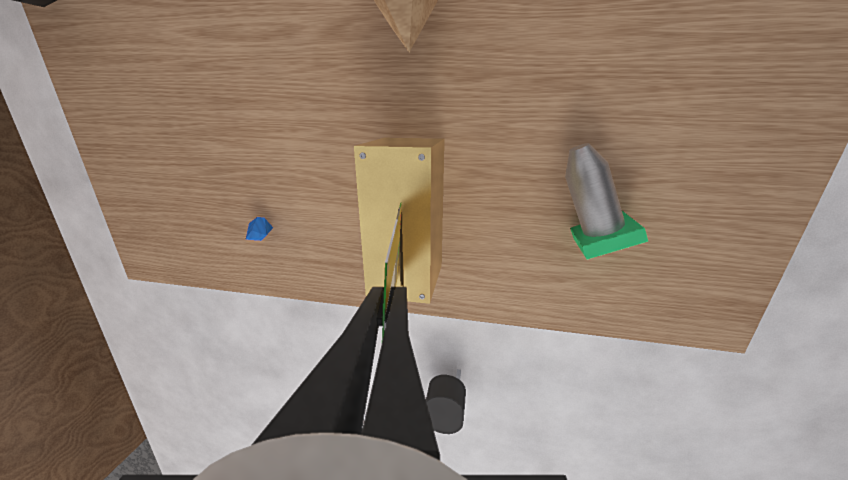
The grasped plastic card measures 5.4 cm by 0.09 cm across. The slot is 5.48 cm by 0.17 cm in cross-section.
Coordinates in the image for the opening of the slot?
[401, 249]
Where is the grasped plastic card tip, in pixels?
[398, 242]
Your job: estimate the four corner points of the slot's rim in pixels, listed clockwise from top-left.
[398, 210], [401, 210], [403, 284], [401, 284]
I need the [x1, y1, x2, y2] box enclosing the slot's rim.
[398, 210, 403, 284]
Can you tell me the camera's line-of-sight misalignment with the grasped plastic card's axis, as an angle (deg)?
23
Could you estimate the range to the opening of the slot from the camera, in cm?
21.5 cm
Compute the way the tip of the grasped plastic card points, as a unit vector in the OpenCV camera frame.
[0.00, -0.37, 0.93]
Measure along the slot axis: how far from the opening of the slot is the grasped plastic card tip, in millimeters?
0.8 mm
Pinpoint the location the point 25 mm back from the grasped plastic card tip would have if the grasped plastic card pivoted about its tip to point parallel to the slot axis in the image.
[387, 258]
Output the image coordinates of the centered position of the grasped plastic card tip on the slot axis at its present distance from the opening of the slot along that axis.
[400, 250]
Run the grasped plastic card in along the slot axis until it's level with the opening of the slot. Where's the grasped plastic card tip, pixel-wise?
[399, 241]
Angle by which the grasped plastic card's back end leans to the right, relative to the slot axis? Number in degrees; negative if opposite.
11
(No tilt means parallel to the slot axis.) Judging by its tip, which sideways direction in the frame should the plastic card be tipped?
Right
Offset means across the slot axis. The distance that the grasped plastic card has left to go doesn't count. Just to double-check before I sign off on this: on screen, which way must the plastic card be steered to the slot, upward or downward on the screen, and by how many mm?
Downward, 5.5 mm
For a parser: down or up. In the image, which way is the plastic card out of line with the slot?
up
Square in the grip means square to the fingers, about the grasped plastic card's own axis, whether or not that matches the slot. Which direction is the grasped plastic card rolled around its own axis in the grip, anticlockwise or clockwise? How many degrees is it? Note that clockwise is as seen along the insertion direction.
5 deg clockwise
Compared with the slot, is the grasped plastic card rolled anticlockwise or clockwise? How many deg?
5 deg clockwise
